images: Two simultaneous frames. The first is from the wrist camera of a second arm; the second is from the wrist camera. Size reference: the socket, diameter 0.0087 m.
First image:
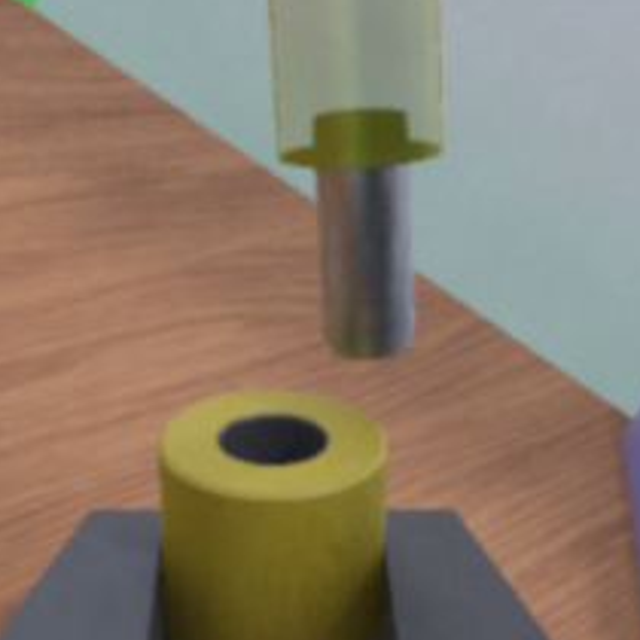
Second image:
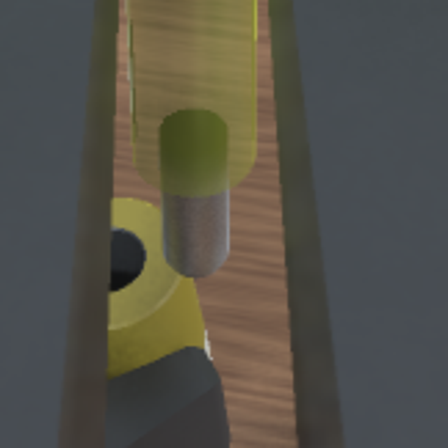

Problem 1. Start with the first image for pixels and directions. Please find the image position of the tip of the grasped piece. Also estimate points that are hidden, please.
(369, 349)
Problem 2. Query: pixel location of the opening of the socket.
(273, 438)
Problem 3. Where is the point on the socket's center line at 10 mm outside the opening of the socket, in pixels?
(273, 325)
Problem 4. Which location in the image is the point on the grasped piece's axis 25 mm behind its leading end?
(356, 41)
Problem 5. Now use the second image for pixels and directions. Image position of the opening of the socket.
(107, 259)
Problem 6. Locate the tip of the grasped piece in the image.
(195, 257)
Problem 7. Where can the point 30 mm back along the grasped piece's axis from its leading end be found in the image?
(192, 55)
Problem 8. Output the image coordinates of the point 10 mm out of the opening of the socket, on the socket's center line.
(92, 207)
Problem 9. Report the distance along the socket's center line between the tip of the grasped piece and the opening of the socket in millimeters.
4.0 mm
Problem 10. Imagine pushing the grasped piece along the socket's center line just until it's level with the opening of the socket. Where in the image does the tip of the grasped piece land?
(200, 278)
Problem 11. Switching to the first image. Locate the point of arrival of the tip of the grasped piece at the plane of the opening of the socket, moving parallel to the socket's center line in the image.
(367, 392)
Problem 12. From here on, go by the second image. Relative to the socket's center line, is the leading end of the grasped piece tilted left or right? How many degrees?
Left, 9 degrees
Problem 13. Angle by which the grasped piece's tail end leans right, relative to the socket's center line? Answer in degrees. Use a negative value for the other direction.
9
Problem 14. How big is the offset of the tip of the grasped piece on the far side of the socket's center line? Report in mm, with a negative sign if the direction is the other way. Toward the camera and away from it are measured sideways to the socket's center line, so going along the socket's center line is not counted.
-6.1
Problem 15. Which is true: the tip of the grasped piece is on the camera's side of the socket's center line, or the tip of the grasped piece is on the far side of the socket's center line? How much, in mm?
Camera's side, 6.1 mm
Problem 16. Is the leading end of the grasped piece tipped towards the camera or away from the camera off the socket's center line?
Towards
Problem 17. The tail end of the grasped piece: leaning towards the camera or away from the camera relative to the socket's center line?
Away
